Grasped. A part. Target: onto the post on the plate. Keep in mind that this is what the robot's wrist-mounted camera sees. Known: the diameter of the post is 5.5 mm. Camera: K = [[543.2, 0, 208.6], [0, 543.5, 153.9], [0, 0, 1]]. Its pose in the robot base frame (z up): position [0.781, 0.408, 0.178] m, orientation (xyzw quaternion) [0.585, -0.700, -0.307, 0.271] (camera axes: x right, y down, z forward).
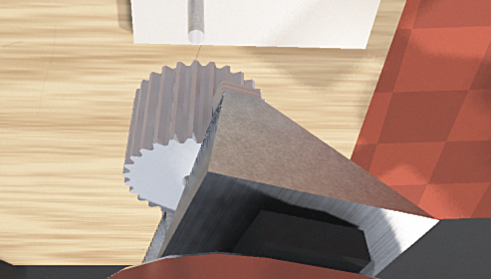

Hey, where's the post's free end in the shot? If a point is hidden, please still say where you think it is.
[196, 37]

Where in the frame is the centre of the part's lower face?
[199, 107]

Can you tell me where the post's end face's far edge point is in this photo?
[196, 44]

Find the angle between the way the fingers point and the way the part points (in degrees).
7 degrees

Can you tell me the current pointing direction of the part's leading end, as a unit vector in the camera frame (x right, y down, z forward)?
[0.04, -0.82, 0.58]

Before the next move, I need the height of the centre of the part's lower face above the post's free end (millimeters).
35.1 mm

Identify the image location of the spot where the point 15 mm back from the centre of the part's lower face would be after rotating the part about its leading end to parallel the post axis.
[200, 148]

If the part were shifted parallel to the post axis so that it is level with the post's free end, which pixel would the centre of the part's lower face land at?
[198, 30]

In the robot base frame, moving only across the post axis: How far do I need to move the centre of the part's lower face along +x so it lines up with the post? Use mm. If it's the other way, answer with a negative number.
-2.5

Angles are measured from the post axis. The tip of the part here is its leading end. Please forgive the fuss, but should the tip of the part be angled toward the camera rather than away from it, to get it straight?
No

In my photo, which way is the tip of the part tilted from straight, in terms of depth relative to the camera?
Toward the camera

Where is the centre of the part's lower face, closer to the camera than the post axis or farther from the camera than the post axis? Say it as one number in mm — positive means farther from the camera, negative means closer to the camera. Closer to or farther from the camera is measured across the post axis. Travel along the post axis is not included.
-2.7

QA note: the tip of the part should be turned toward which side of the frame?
Left

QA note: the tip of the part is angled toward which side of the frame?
Right

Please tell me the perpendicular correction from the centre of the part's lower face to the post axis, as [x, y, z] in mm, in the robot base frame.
[-2.5, 1.3, 0.0]

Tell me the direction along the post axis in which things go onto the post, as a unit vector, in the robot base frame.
[0.00, 0.00, -1.00]

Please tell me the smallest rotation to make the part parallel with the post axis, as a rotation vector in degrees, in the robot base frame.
[4, 6, 0]
